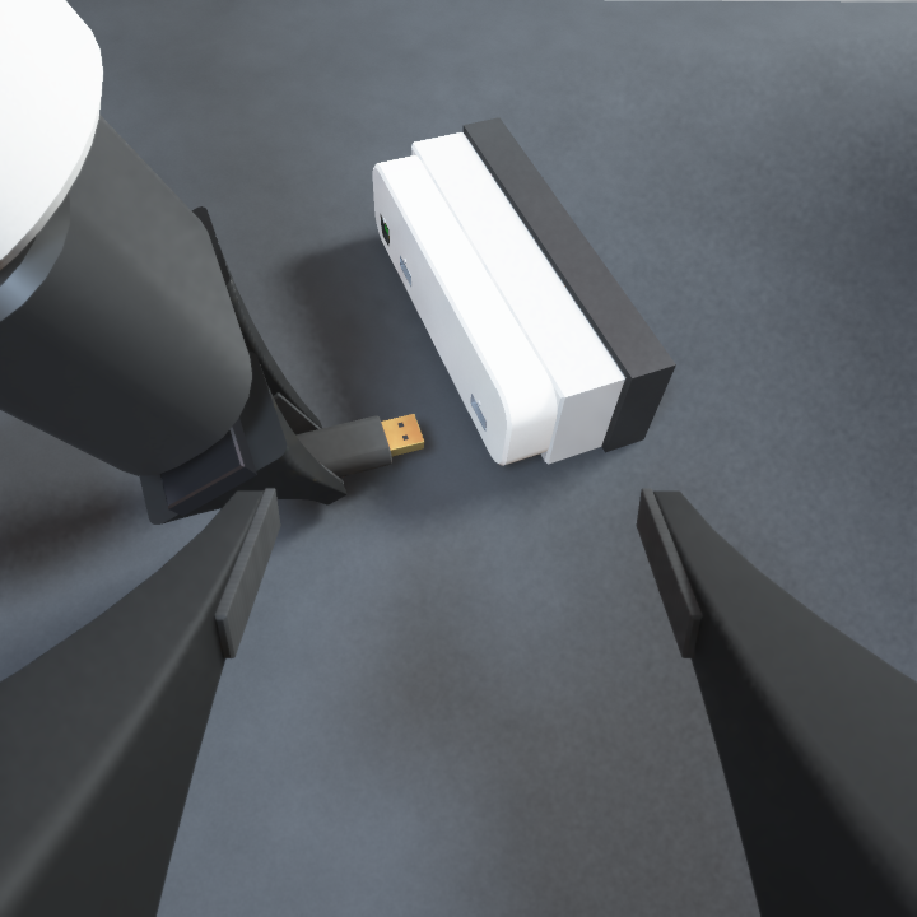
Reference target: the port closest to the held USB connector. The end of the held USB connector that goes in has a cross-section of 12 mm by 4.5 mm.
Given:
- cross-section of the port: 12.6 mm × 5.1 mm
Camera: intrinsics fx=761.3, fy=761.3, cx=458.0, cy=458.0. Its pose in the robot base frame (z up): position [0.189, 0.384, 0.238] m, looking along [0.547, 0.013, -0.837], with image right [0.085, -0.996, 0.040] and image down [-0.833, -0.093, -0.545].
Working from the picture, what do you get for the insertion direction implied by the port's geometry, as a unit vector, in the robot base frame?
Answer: [0.45, -0.89, 0.00]
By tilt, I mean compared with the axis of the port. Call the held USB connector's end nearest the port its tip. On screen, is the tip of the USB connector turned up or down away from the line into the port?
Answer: down
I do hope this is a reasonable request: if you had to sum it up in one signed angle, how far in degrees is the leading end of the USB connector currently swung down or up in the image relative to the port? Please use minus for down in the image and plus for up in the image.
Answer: -3°
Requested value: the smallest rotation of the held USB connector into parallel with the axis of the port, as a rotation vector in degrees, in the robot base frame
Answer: [0, 0, 3]
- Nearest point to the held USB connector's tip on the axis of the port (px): [419, 430]
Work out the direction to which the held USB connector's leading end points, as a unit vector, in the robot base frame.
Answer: [0.40, -0.92, 0.00]
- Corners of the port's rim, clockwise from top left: [471, 394], [486, 422], [485, 430], [471, 403]
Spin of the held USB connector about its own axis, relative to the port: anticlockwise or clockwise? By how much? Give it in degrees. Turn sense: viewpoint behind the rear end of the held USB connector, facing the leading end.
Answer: Clockwise, 2°
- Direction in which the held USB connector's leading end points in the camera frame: [0.95, -0.25, 0.21]
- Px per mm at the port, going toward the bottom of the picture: 2.9
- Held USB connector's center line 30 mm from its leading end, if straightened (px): [334, 457]
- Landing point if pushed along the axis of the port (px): [478, 413]
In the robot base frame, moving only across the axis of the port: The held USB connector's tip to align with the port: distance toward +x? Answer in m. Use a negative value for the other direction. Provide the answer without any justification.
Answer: -0.0003
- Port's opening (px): [478, 412]
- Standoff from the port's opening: 0.0217 m
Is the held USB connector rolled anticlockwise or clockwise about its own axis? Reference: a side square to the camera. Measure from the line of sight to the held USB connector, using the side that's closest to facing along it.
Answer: Anticlockwise
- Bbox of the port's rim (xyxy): [471, 394, 486, 430]
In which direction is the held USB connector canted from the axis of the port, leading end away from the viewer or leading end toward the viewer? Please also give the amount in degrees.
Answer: Toward, 2°
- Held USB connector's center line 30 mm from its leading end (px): [332, 452]
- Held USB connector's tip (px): [419, 430]
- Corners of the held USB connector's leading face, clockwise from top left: [414, 413], [424, 441], [424, 448], [414, 420]
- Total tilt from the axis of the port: 3°
